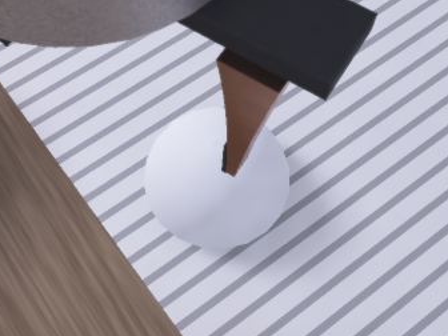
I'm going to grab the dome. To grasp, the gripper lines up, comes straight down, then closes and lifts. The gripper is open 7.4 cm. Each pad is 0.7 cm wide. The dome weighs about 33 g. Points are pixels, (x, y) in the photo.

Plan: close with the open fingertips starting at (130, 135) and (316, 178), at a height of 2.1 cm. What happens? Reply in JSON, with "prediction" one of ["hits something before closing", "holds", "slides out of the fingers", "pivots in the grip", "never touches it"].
{"prediction": "slides out of the fingers"}
